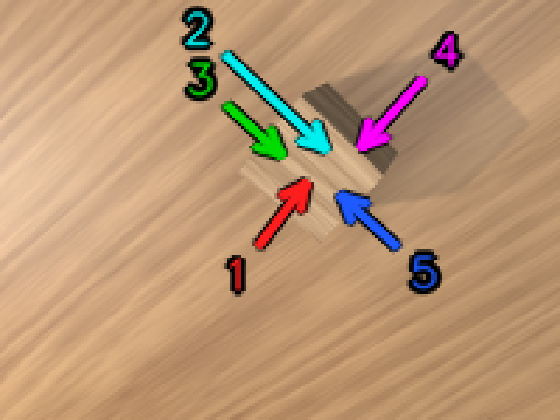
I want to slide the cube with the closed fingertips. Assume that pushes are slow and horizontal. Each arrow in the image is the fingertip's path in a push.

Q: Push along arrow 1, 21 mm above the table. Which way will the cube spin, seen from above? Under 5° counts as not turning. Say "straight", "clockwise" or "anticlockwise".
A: straight

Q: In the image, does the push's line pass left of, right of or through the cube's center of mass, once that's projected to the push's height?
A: Through it

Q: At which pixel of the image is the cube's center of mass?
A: [323, 161]
